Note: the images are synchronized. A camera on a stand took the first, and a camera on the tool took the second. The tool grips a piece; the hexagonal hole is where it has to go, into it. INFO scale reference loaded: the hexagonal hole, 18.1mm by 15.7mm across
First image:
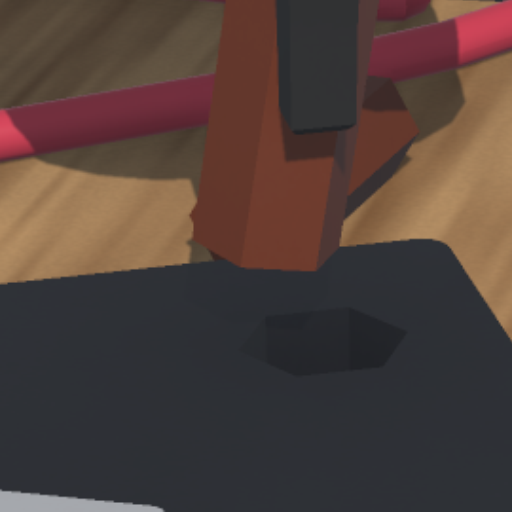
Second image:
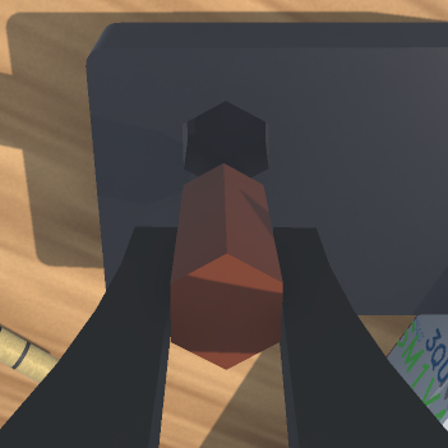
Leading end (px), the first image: [265, 243]
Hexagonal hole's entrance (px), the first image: [323, 341]
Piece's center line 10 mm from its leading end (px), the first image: [279, 152]
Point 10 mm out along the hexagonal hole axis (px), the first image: [321, 253]
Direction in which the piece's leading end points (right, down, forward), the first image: [-0.11, 0.89, 0.44]
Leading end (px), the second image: [223, 206]
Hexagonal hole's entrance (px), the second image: [226, 146]
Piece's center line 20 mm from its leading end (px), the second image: [224, 257]
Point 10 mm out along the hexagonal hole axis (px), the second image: [225, 172]
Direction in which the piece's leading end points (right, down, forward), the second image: [-0.04, -0.23, 0.97]
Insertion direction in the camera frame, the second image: [-0.02, -0.39, 0.92]
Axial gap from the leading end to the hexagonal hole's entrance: 11.6 mm
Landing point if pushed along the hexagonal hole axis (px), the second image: [223, 174]
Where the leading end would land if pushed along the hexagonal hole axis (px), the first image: [268, 345]
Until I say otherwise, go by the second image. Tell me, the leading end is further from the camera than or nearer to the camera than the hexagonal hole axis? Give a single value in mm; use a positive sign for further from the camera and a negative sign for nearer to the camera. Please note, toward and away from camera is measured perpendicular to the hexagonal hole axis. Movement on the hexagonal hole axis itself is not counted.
+5.7
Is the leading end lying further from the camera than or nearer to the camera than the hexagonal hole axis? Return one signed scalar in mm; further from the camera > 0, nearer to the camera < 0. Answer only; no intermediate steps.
+5.7
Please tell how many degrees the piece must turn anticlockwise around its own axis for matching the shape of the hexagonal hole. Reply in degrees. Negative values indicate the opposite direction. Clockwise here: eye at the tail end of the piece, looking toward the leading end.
+1
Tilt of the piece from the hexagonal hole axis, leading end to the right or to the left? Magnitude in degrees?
1° left
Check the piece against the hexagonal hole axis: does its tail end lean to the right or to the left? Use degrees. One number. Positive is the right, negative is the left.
+1
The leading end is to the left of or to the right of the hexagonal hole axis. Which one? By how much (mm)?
0.3 mm left
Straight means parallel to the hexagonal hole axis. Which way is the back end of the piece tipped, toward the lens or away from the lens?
Toward the lens
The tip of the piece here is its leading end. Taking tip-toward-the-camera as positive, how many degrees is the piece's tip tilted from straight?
-10 degrees
